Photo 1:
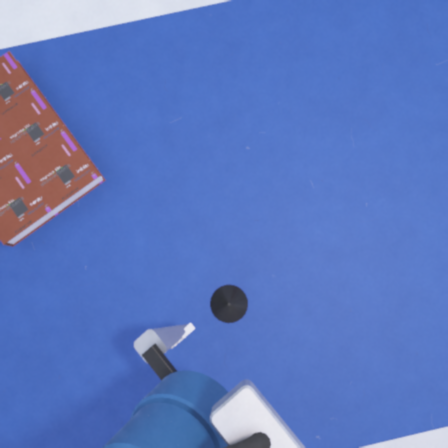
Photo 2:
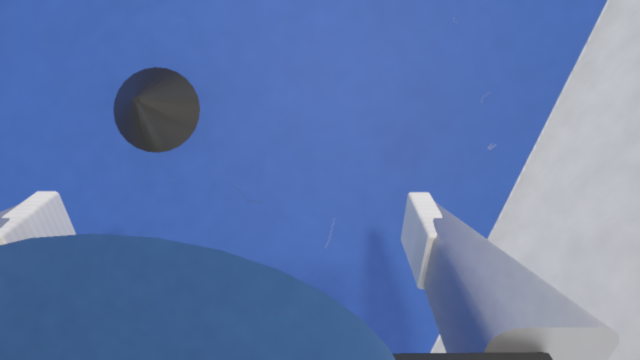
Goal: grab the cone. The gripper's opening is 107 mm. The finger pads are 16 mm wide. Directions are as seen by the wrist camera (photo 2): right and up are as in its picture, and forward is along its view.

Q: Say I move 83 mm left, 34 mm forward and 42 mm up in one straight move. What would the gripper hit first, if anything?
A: Nothing
